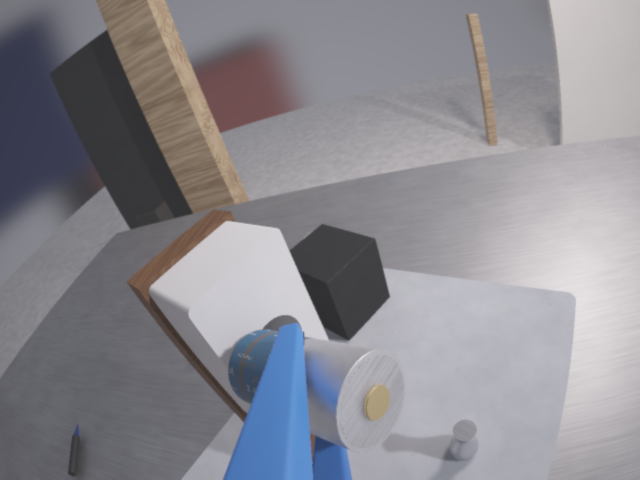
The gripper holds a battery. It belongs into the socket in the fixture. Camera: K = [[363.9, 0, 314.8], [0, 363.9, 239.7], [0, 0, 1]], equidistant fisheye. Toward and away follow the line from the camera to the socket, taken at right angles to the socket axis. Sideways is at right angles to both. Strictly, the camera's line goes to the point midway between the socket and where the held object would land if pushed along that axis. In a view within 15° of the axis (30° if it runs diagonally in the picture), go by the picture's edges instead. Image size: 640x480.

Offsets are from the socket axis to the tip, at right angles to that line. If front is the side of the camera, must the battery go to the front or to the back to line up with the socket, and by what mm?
To the back, 13.0 mm.

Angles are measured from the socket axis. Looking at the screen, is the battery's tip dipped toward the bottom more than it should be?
Yes

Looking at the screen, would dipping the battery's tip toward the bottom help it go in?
No

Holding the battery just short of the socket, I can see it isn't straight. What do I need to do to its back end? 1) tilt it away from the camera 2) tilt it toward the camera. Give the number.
1

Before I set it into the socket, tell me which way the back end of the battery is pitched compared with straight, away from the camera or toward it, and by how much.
Toward the camera by 14°

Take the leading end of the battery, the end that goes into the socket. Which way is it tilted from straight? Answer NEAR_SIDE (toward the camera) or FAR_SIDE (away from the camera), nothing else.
FAR_SIDE

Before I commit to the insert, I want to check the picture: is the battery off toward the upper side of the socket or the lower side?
It's off toward the lower side in the picture.
